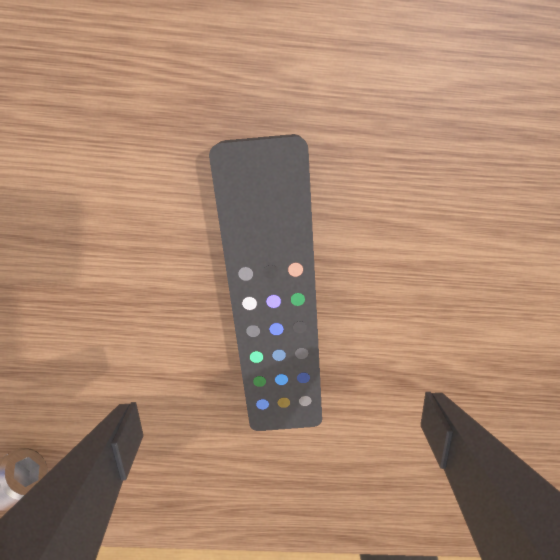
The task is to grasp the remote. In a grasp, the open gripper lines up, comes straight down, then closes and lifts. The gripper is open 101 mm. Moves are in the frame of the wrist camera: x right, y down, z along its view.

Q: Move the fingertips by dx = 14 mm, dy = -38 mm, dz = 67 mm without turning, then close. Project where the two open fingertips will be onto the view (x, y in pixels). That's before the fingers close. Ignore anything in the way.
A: (212, 300) and (403, 294)

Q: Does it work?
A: Yes.

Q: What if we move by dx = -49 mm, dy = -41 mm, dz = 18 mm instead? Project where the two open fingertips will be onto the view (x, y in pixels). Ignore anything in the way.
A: (36, 300) and (286, 292)

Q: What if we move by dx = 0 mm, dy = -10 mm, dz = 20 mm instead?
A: (158, 375) and (404, 367)
